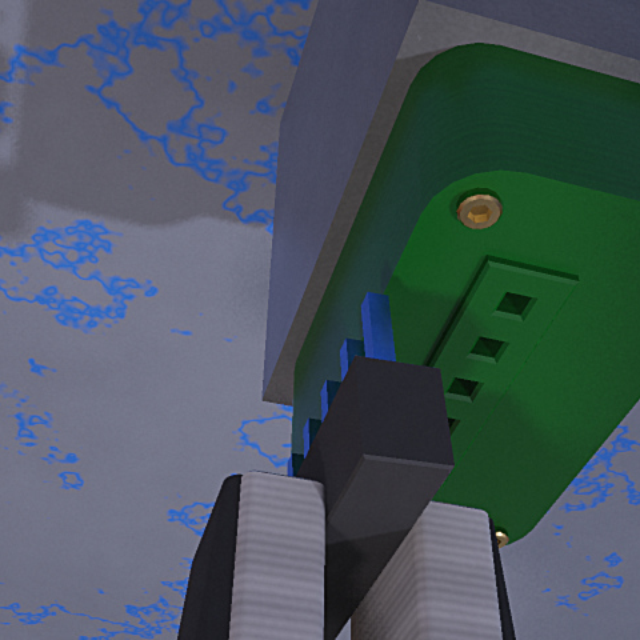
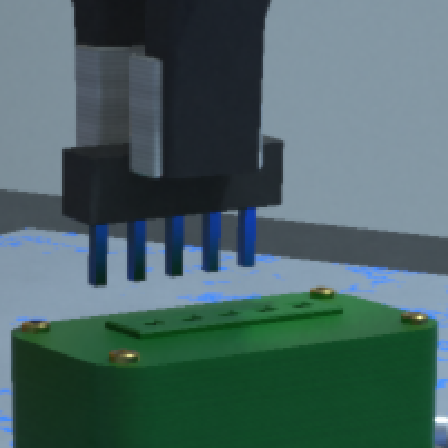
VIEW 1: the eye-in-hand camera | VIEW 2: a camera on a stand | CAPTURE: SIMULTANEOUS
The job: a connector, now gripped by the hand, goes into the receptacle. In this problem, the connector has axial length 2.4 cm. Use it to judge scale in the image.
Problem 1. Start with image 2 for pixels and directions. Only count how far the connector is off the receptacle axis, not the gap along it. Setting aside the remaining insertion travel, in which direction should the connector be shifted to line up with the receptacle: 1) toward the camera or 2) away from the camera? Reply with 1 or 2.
1
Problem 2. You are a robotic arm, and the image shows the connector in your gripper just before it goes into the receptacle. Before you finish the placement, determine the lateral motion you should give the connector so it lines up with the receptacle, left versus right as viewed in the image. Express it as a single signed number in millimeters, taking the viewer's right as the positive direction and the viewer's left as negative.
+9.5 mm
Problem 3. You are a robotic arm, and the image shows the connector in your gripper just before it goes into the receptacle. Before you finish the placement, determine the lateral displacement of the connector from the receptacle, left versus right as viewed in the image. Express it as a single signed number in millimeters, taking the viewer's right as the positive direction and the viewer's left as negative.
-9.5 mm
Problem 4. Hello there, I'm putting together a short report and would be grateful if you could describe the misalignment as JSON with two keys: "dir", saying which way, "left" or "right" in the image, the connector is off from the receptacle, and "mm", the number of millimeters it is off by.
{"dir": "left", "mm": 9.5}
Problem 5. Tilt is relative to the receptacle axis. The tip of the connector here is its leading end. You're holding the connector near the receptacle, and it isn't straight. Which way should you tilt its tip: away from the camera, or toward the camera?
toward
